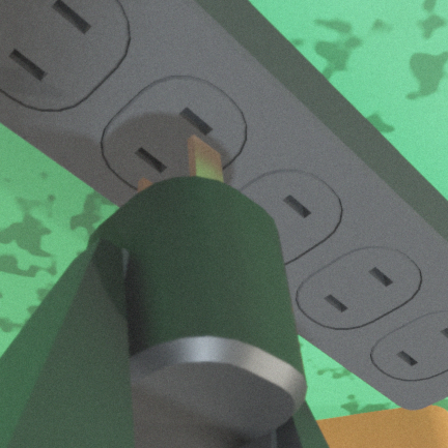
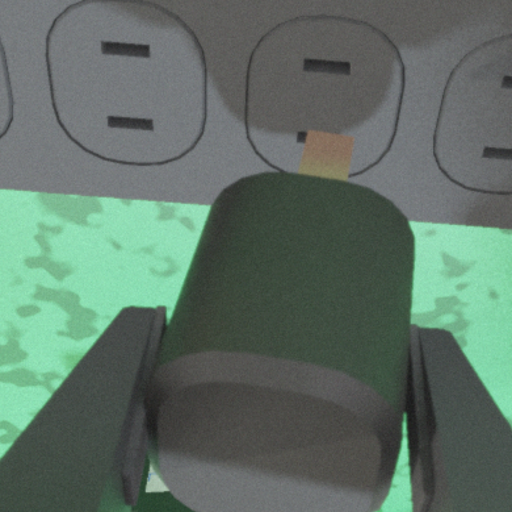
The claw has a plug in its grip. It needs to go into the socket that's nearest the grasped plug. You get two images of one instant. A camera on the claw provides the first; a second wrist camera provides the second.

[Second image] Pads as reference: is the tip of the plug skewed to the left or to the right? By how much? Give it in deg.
7° right
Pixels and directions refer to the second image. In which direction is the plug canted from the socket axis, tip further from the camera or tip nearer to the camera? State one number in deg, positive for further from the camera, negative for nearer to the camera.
1
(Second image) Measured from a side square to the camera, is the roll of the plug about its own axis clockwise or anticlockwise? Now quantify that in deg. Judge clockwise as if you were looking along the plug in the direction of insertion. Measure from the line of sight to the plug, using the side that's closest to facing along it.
4° anticlockwise
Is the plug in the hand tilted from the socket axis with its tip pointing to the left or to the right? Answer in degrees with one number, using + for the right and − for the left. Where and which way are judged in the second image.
7
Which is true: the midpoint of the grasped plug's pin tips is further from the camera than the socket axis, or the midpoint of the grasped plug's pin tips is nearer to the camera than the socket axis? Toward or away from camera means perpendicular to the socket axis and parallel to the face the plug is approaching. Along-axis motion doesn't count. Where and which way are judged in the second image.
further
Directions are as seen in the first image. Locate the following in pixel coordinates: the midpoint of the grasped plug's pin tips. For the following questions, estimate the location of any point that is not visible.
[178, 166]
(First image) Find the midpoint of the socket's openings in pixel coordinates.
[173, 141]
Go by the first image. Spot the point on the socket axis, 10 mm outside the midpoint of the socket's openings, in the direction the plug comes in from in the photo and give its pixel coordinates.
[169, 172]
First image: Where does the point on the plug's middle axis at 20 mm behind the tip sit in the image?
[182, 252]
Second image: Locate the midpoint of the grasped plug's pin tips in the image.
[326, 173]
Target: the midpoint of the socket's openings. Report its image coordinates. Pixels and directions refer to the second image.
[323, 104]
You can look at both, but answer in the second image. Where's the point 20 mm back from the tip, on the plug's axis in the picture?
[306, 271]
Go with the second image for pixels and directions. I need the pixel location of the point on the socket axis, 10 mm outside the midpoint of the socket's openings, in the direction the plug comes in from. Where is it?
[322, 143]
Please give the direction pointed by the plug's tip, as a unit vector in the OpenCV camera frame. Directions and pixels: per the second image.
[0.14, -0.65, 0.75]
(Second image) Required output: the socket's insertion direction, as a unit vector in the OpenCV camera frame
[0.02, -0.66, 0.75]
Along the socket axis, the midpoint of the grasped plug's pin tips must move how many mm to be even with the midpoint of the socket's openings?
12 mm
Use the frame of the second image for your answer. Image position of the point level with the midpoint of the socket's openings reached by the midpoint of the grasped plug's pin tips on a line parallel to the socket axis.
[327, 123]
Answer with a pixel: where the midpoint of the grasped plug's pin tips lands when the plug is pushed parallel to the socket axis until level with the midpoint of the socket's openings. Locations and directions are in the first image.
[181, 128]
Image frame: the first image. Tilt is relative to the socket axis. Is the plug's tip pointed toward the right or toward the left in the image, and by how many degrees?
Toward the left, 5°
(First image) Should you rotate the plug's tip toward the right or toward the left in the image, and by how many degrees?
Toward the right, 5°
